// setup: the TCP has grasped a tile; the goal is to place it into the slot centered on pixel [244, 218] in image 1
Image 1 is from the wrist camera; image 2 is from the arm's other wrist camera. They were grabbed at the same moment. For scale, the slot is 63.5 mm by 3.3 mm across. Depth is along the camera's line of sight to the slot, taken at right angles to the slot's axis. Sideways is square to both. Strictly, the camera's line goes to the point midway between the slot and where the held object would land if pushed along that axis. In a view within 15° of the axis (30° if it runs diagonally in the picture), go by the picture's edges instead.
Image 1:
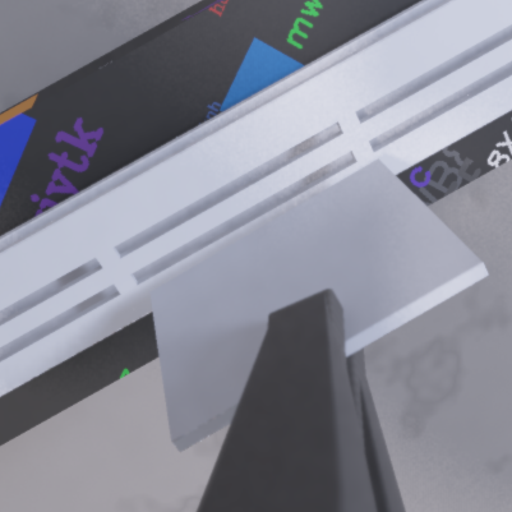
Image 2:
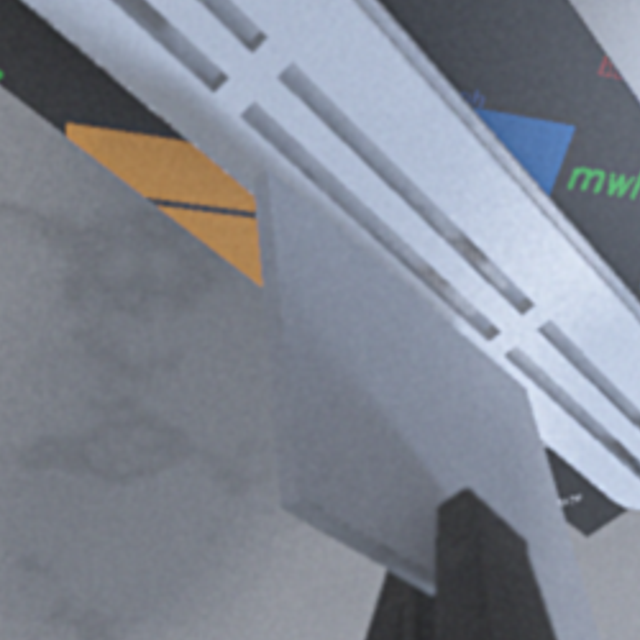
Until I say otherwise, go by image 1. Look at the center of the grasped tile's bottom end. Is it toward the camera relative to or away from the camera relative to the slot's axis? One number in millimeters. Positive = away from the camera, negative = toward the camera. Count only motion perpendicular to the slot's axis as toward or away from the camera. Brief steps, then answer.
Image 1: leading end at (266, 230), slot at (244, 218)
Image 2: leading end at (405, 295), slot at (386, 237)
Let g be the gap along the axis, d the offset away from image 1's camera, and s the offset to the right in image 1
s ≈ 3.2 mm
In image 1 it looks 5.0 mm out along the axis: 0.3 g + 0.95 d - 0.02 s = 5.0
In image 2 it looks 9.7 mm out along the axis: 0.57 g + 0.36 d + 0.74 s = 9.7
Solving: g = 11.9 mm, d = 1.6 mm
Answer: 1.6
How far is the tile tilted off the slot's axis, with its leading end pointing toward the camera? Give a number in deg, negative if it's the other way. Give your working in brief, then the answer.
If it were straight, the tile would be seen about 19° from end-on
It's seen about 23° from end-on
Its tail end leans 23 - 19 = 4° away from the camera, so its leading end points toward the camera
Answer: 4
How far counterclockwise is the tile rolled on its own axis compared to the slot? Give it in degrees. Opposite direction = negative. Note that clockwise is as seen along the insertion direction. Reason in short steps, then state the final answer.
Across its leading end, its midline runs from (153, 296) to (380, 163)
Matched to the slot, that would run from (151, 293) to (382, 167)
So it's rolled about 2° counterclockwise
Answer: 2
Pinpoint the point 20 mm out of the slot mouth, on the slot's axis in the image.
(257, 241)
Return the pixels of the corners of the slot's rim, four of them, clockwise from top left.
(130, 274), (351, 150), (357, 162), (137, 285)
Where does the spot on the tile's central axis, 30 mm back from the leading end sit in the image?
(291, 280)
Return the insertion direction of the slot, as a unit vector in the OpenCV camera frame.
[-0.23, -0.40, 0.88]
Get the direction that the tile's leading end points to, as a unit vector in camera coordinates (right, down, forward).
[-0.23, -0.47, 0.85]
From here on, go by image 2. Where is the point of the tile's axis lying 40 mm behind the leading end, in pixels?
(442, 471)
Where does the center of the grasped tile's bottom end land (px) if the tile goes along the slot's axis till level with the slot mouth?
(391, 254)
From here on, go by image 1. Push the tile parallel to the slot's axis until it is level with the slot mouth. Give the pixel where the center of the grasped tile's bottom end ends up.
(258, 217)
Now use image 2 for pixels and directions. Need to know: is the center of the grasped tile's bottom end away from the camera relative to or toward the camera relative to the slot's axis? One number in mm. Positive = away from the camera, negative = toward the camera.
3.6
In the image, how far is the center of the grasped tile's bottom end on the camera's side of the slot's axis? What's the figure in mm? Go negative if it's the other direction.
-3.6
